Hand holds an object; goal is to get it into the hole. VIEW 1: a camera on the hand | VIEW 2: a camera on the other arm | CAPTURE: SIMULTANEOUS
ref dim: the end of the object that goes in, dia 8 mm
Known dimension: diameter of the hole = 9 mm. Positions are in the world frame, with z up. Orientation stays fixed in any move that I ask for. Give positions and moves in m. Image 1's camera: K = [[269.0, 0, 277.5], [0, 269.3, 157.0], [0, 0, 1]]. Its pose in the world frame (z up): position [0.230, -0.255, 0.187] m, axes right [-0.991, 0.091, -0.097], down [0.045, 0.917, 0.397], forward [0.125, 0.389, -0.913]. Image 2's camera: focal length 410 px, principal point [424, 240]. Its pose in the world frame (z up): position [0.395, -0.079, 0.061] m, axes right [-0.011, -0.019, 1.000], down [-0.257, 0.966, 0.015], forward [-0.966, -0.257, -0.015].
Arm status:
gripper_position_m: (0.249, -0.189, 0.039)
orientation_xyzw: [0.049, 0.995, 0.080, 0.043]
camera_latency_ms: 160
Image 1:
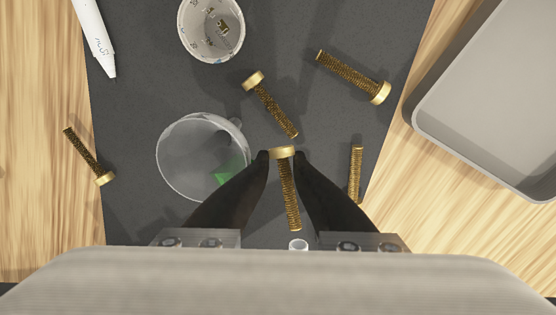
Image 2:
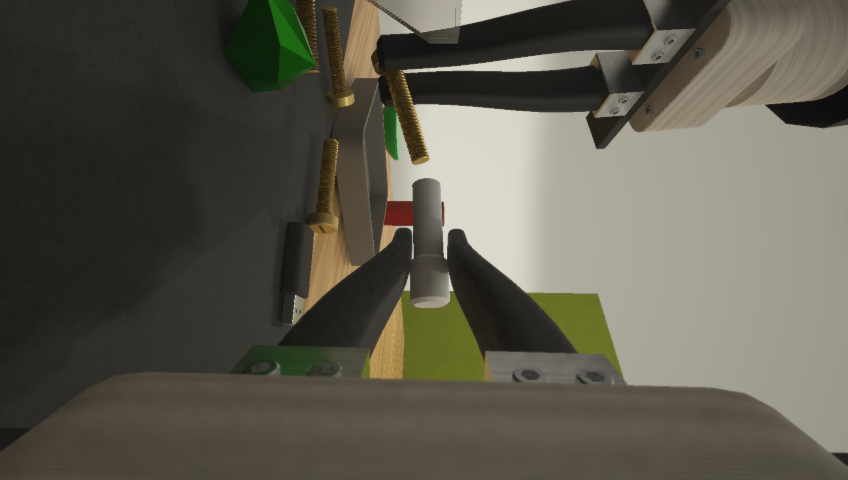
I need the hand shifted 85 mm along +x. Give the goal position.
(0.334, -0.189, 0.039)
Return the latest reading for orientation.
[0.049, 0.995, 0.080, 0.043]
